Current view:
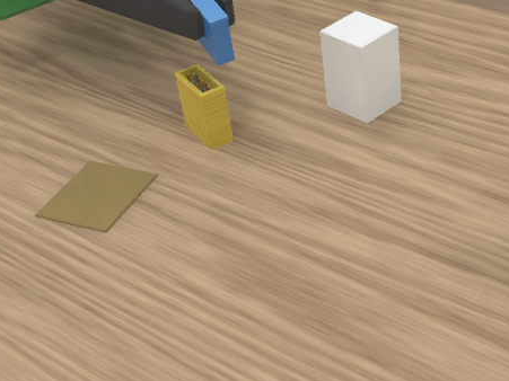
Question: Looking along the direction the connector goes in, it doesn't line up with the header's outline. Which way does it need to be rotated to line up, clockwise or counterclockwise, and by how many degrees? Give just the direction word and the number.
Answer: counterclockwise 6

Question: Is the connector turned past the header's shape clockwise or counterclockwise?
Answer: clockwise

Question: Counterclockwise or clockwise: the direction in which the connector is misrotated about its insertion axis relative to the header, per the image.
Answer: clockwise

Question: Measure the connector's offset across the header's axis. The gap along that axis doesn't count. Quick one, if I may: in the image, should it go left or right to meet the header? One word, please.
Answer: left

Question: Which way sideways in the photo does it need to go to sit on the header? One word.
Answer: left

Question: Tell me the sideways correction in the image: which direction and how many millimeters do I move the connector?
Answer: Left, 10.4 mm

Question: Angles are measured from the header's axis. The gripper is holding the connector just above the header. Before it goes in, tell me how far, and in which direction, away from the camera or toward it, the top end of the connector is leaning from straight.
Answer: 6 degrees, toward the camera

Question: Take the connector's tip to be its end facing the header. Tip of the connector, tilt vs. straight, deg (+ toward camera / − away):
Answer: -6°

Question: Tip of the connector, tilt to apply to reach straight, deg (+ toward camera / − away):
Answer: 6°

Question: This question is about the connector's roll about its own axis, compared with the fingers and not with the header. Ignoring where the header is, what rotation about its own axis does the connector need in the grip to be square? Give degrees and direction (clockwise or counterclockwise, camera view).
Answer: 9° counterclockwise

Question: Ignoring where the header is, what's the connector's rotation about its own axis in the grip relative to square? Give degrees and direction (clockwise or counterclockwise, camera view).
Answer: 9° clockwise
